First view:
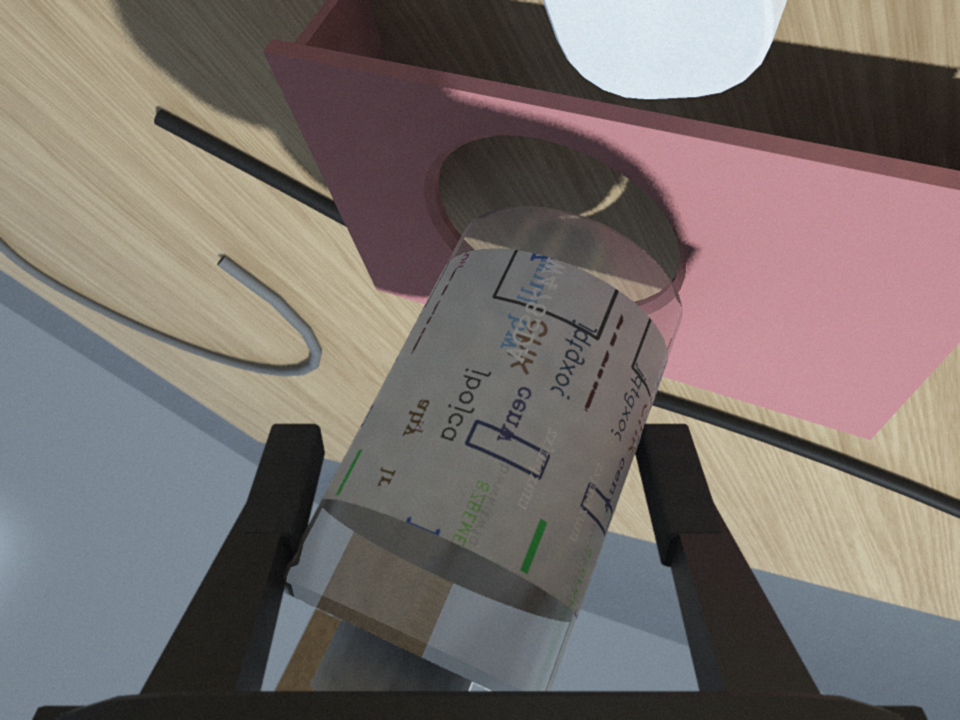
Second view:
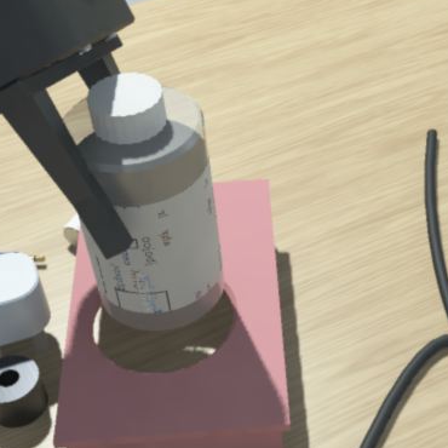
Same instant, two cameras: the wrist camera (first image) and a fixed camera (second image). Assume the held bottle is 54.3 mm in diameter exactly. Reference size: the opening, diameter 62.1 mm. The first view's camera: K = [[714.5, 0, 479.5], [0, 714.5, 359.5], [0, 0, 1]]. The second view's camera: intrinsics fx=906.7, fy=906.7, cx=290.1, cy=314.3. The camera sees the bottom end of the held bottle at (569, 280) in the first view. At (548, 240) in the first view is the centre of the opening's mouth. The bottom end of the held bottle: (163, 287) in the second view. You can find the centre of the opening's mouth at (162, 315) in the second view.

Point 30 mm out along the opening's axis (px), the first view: (500, 343)
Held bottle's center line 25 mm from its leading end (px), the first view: (529, 370)
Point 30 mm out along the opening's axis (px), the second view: (152, 266)
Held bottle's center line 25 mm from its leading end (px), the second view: (154, 245)
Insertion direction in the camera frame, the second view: [0.04, 0.67, 0.74]
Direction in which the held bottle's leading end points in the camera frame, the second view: [0.04, 0.67, 0.74]
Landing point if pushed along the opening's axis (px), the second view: (165, 301)
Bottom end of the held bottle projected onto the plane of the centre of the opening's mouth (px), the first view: (581, 252)

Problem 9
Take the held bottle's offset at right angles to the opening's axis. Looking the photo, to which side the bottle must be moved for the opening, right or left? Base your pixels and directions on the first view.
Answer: Left

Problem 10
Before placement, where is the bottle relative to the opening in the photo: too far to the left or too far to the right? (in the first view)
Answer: It's too far to the right.
